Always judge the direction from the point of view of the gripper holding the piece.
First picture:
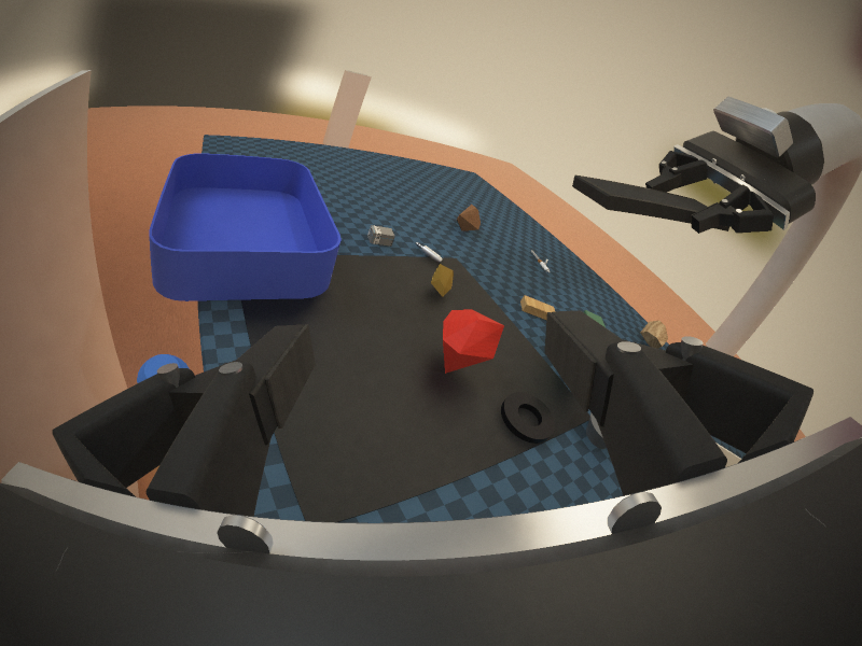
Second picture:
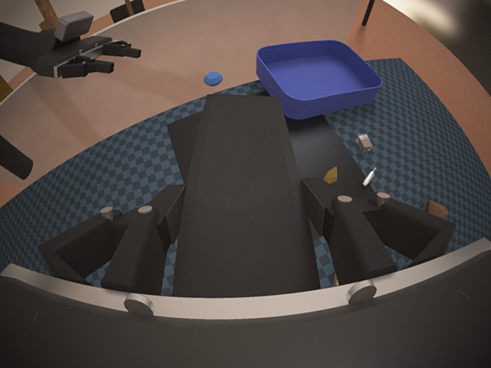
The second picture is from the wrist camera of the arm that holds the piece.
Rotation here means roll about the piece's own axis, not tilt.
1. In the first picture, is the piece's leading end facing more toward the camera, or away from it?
toward
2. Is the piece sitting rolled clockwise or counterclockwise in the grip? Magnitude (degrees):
clockwise, 5°
